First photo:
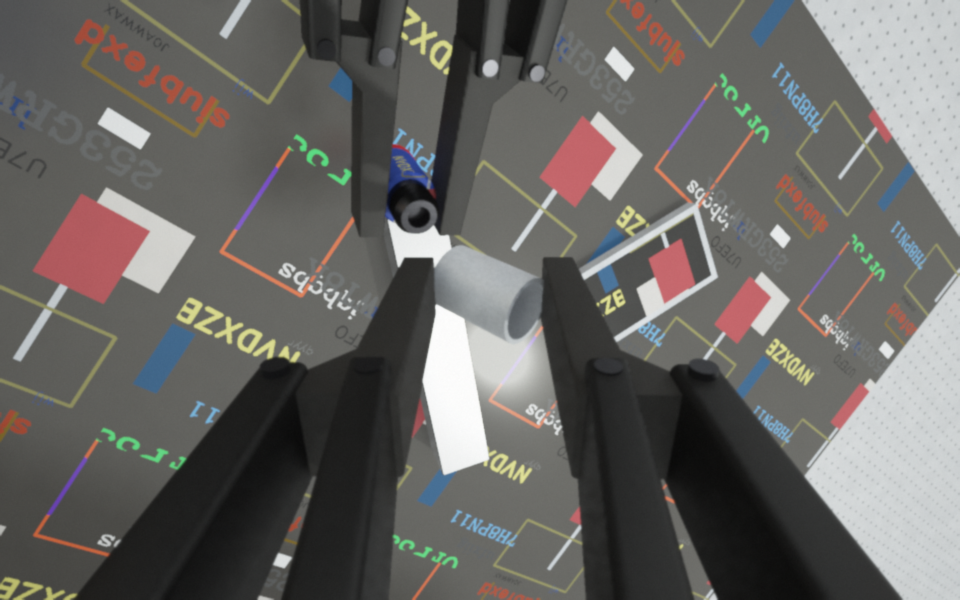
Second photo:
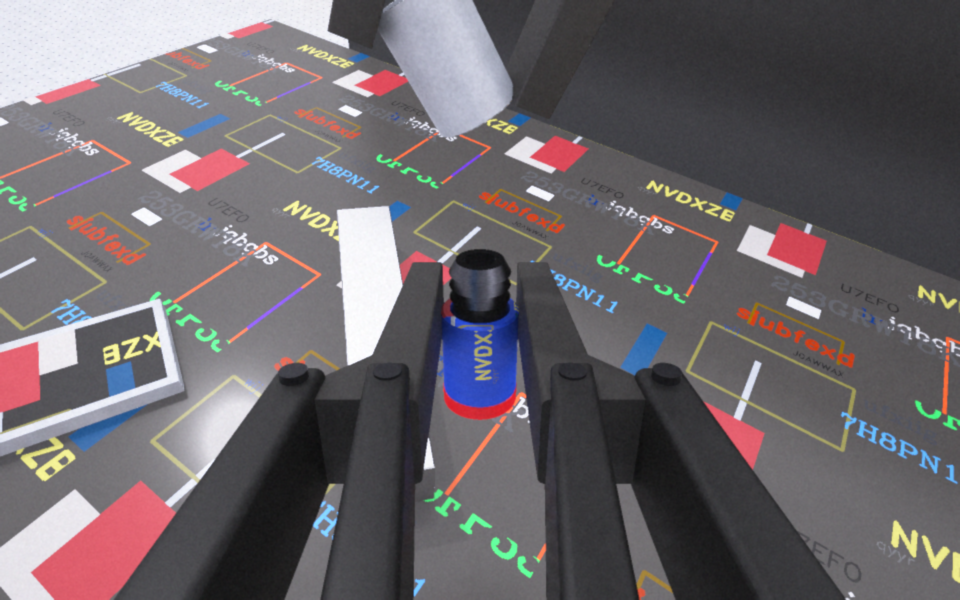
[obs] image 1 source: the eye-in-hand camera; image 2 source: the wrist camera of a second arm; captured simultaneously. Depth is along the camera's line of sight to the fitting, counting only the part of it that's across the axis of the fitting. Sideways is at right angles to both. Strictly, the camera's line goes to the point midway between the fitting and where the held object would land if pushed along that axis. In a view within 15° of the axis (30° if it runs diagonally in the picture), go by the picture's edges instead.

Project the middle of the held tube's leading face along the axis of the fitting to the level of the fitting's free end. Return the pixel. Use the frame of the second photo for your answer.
x=478, y=255
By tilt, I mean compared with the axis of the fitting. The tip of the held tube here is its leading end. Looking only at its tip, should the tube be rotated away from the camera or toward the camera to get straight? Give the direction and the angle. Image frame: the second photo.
Toward the camera, 6°
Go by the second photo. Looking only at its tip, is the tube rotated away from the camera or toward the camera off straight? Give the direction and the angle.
Away from the camera, 6°
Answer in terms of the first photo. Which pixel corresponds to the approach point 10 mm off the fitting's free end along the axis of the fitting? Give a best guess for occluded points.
x=428, y=231
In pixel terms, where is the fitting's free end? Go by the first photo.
x=419, y=217
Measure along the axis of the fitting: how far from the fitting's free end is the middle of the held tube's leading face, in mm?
33 mm
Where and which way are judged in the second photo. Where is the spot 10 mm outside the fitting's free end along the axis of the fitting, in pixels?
x=479, y=219
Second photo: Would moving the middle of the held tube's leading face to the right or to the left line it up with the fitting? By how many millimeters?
0 mm
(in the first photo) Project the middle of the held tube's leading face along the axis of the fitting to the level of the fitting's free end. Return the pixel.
x=419, y=223
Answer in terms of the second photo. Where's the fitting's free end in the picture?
x=479, y=259
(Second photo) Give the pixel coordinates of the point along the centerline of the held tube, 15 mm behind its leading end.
x=441, y=45
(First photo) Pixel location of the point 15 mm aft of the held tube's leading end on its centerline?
x=494, y=296
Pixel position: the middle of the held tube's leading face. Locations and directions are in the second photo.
x=477, y=113
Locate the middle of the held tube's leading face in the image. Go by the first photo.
x=452, y=276
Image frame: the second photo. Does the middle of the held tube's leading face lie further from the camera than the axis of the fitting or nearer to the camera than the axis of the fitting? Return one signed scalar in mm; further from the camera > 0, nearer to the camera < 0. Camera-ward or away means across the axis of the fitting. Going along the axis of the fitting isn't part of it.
2
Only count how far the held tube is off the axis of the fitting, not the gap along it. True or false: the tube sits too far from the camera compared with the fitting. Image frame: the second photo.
True
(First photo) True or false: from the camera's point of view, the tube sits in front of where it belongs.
False
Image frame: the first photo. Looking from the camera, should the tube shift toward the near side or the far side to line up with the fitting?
Near side
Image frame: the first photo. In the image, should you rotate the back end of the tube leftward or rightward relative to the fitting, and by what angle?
Leftward, 27°
